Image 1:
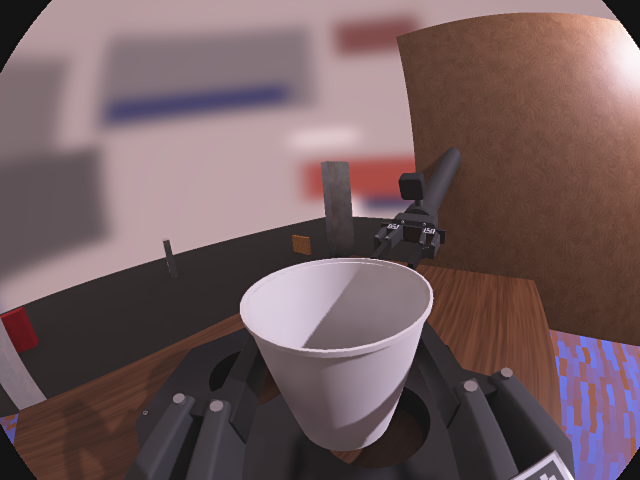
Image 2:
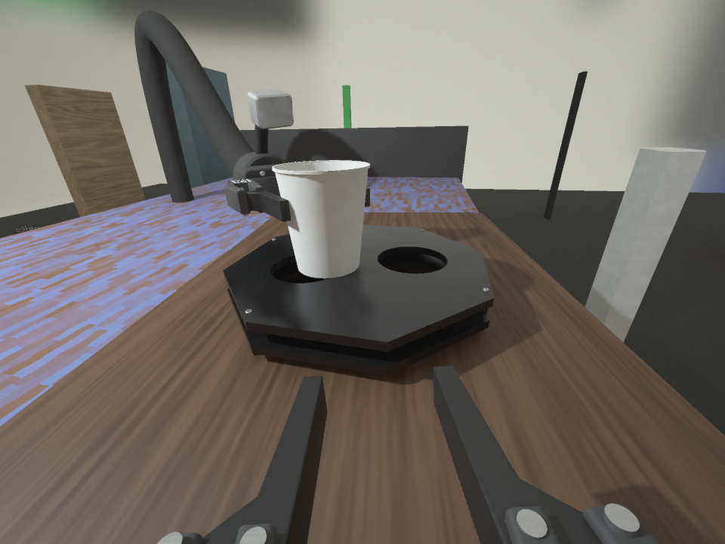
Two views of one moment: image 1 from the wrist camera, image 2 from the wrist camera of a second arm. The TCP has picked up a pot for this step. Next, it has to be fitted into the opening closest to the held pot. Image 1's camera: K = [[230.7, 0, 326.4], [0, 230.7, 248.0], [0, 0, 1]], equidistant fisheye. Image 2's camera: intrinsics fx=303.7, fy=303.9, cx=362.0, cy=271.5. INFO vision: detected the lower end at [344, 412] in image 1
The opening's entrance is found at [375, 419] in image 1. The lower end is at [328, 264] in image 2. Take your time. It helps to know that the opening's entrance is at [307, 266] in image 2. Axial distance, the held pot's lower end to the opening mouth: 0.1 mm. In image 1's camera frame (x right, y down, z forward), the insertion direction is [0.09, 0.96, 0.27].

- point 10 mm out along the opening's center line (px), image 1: [376, 411]
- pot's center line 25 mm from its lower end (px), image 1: [343, 387]
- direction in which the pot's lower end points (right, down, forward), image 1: [0.09, 0.96, 0.27]
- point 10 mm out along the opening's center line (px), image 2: [306, 256]
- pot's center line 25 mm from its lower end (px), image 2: [327, 238]
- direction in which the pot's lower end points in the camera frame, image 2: [0.02, 0.90, 0.43]
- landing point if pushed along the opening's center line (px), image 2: [328, 264]
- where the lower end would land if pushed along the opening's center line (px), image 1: [344, 412]

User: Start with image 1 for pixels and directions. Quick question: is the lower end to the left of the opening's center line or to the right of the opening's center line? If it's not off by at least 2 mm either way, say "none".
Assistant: left

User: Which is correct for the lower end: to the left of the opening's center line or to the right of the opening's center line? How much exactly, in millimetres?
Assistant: 18 mm left

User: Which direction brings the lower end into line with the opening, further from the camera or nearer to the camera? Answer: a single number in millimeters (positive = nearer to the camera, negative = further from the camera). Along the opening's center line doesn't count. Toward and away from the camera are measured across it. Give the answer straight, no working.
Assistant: 6

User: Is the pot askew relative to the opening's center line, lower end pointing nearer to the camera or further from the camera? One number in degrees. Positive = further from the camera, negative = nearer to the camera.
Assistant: 0
